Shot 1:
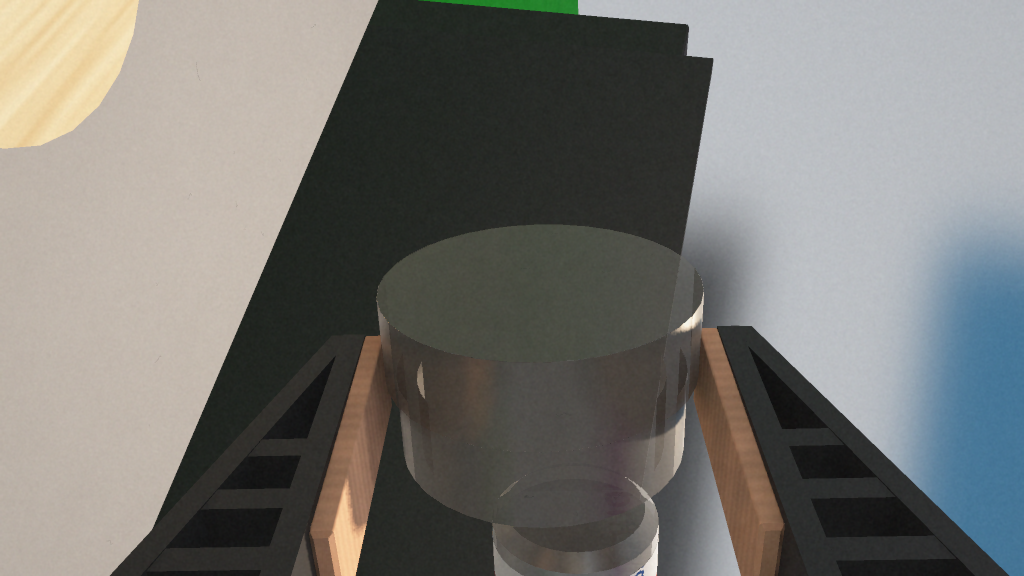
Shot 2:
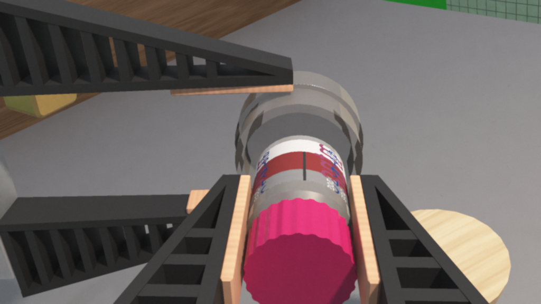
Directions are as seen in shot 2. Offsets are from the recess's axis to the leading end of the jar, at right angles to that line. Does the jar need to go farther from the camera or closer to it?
Farther from the camera, by 4.5 mm.
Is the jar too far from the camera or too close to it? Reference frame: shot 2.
Too close to the camera, by 4.5 mm.
